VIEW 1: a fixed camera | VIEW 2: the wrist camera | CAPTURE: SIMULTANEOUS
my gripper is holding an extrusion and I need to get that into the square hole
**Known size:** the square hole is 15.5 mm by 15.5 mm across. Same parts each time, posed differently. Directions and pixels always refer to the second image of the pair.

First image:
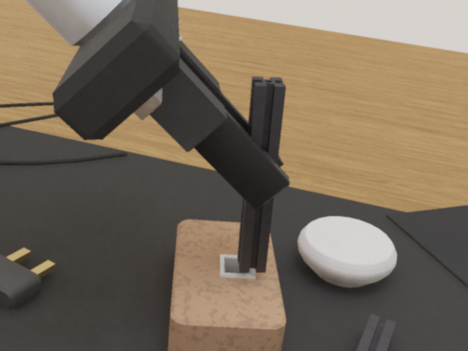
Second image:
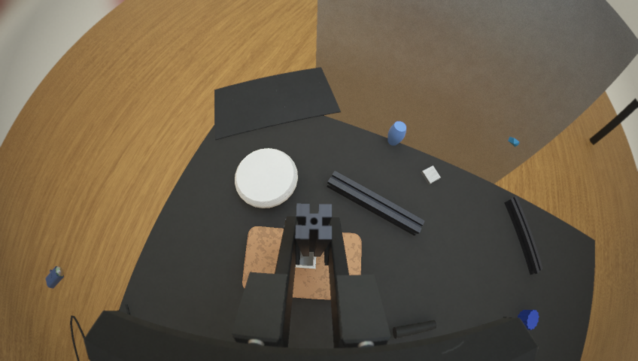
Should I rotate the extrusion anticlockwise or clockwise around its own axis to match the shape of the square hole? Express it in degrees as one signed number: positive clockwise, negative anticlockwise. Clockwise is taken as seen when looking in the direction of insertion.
3

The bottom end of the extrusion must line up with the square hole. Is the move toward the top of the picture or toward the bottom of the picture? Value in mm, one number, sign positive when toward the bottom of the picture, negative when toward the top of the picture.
6.9

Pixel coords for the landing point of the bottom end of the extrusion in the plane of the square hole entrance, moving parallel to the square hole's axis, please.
x=311, y=248

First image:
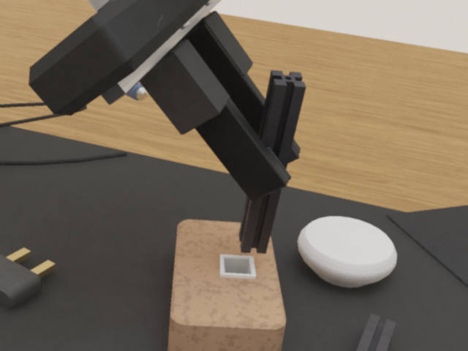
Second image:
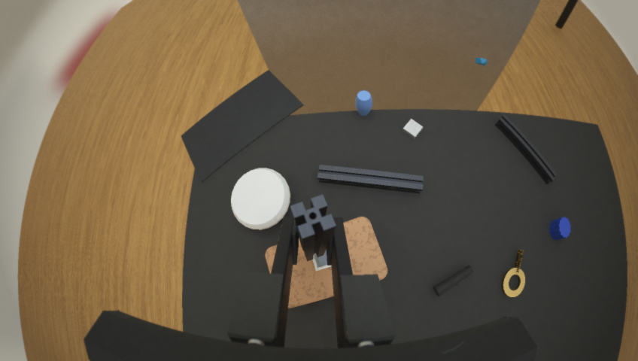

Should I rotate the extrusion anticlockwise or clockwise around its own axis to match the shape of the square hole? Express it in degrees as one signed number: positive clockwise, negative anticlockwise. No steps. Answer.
4

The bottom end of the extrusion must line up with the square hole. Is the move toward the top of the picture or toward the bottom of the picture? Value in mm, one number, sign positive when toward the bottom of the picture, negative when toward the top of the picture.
5.7

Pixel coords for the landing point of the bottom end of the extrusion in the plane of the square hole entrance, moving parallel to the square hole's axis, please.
x=314, y=250

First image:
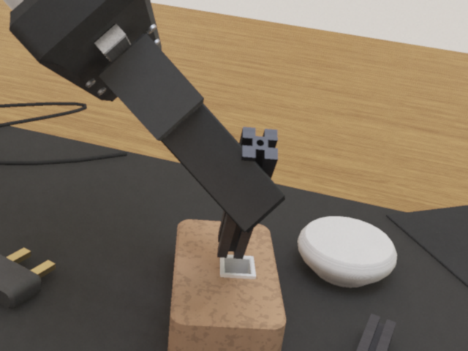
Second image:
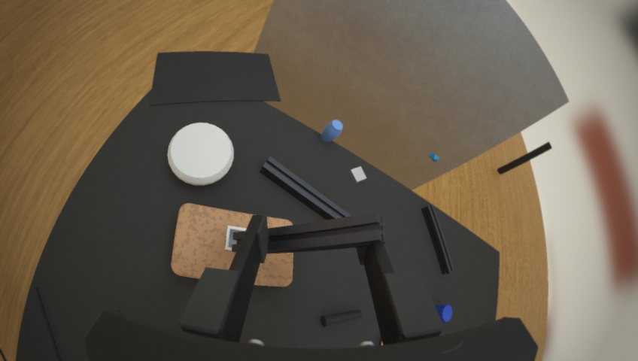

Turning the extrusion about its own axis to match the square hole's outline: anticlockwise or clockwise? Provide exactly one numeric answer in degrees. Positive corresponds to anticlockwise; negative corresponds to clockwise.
0

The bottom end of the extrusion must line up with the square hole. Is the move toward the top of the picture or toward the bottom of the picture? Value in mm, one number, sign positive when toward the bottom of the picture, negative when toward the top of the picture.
-5.6

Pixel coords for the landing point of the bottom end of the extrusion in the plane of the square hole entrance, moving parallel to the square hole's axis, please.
x=237, y=245

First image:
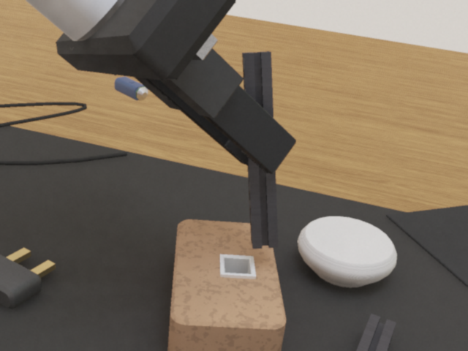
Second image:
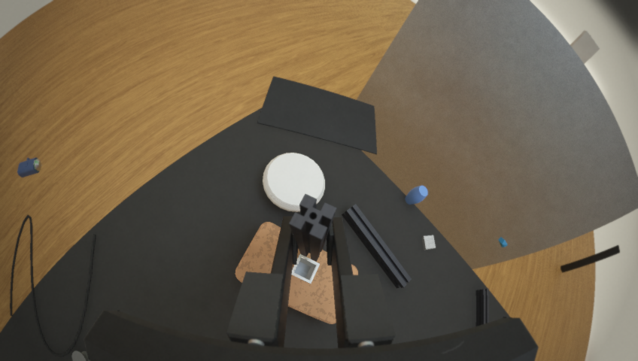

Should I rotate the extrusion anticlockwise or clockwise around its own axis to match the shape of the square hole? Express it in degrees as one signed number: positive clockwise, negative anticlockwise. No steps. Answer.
-1

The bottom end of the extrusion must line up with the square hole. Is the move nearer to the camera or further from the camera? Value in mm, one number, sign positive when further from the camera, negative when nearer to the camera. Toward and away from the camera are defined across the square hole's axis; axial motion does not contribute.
-9.0

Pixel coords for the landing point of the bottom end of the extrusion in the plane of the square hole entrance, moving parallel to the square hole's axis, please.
x=308, y=252
